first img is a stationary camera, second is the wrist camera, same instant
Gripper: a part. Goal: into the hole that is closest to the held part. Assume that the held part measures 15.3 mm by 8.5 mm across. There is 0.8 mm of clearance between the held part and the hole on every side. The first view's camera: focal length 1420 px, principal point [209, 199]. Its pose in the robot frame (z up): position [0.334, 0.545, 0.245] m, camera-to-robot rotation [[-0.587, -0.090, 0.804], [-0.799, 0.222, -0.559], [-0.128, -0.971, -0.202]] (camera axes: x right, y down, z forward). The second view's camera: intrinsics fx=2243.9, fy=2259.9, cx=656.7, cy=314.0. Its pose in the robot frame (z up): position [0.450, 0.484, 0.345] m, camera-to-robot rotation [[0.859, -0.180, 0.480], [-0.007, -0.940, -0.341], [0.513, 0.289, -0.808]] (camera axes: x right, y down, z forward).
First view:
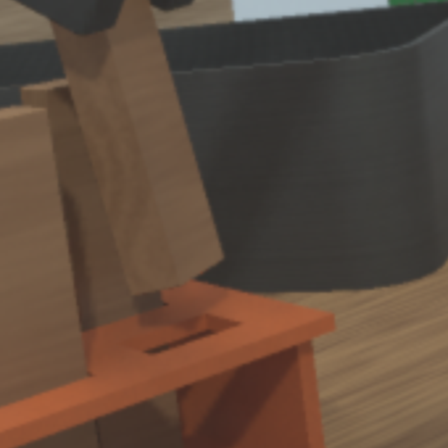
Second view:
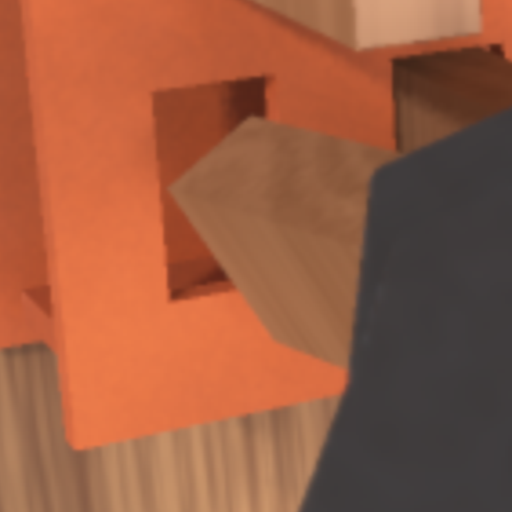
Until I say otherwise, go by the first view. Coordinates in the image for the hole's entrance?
[180, 333]

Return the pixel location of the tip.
[178, 277]

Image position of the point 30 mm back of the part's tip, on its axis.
[122, 84]

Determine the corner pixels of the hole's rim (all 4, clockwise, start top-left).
[115, 343], [205, 313], [244, 323], [152, 355]

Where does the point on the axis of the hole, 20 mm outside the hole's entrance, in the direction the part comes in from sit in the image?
[162, 204]

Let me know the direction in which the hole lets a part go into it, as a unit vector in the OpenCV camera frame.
[0.13, 0.97, 0.20]

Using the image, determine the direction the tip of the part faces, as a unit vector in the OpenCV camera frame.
[0.28, 0.95, 0.11]

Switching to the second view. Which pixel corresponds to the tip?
[261, 230]

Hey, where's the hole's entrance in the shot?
[222, 188]

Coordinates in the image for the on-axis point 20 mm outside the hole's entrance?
[322, 257]

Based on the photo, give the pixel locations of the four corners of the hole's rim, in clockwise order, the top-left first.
[151, 91], [276, 73], [290, 280], [169, 302]

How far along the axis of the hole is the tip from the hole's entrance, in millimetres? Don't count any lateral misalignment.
8.6 mm

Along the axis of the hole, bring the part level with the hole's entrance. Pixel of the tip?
[221, 201]

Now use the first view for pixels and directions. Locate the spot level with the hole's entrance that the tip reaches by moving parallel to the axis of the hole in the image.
[186, 331]

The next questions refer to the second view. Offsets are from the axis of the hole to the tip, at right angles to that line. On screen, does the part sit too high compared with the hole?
No

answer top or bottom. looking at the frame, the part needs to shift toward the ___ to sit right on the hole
top

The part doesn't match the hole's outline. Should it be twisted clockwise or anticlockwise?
clockwise

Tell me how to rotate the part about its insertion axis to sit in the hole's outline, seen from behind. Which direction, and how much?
Clockwise, 29 degrees

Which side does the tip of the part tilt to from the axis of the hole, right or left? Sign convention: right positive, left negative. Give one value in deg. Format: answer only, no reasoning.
-9

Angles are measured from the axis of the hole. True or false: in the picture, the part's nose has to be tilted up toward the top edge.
True

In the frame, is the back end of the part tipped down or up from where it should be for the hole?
up

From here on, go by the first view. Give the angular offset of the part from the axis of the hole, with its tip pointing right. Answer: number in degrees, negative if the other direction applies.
8

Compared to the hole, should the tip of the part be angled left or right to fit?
Left.
